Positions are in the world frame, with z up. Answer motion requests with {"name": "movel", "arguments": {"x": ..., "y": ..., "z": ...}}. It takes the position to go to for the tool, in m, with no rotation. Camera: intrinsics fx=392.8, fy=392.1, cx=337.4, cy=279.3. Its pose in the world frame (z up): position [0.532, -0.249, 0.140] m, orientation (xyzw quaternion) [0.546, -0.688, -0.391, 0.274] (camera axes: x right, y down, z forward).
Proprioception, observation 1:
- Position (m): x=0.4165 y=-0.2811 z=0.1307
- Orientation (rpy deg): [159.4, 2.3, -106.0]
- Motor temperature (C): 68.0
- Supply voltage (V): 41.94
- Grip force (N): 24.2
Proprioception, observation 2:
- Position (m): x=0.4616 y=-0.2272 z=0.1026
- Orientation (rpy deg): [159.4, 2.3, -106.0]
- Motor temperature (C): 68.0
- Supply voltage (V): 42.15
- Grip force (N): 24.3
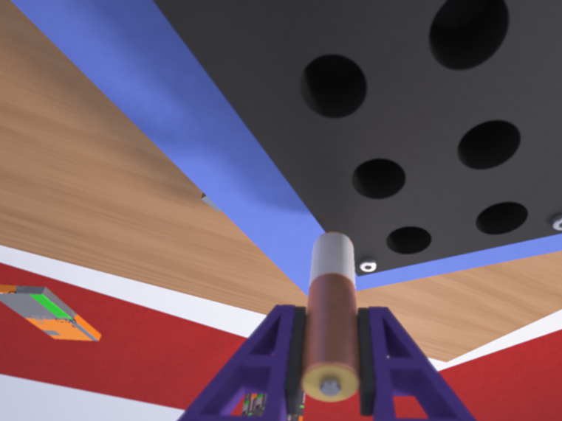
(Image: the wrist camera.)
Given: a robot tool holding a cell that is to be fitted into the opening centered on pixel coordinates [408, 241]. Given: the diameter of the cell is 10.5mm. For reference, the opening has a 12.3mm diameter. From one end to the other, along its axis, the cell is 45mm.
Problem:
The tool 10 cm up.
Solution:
{"name": "movel", "arguments": {"x": 0.4616, "y": -0.2272, "z": 0.2026}}
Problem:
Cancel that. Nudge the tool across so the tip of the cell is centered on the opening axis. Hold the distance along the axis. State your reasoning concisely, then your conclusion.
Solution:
Now at x=0.4616 y=-0.2272 z=0.1026
Move by x=-0.0075 y=-0.0190 z=0.0000
x: 0.4616 - 0.0075 = 0.4541
y: -0.2272 - 0.0190 = -0.2462
z: 0.1026 + 0.0000 = 0.1026
Answer: {"name": "movel", "arguments": {"x": 0.4541, "y": -0.2462, "z": 0.1026}}
